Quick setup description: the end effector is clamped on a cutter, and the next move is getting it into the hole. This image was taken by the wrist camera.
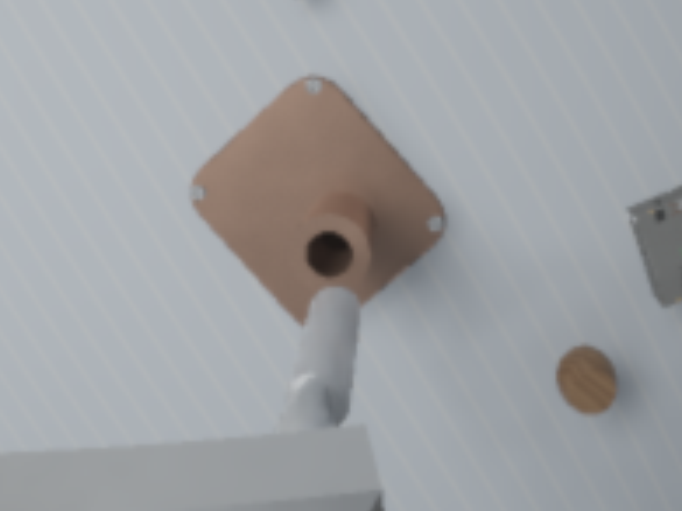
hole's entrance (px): (329, 254)
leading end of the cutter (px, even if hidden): (335, 309)
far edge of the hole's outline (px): (321, 276)
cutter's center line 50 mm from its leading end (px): (319, 391)
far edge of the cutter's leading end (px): (329, 326)
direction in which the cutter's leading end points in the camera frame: [0.15, -0.21, 0.97]
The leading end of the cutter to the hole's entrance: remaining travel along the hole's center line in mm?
Can't tell exactly from this far: roughly 14 to 39 mm. A closer look would settle it.
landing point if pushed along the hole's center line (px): (343, 286)
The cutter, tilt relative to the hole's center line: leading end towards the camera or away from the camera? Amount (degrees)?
towards, 1°
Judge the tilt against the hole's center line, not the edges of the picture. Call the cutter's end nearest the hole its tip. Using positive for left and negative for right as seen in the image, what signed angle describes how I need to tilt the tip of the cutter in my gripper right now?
-2°
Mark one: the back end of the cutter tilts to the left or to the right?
right
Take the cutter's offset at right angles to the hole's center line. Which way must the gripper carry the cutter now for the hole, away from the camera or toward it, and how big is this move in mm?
Toward the camera, 7.1 mm.
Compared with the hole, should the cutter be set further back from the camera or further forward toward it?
Further forward
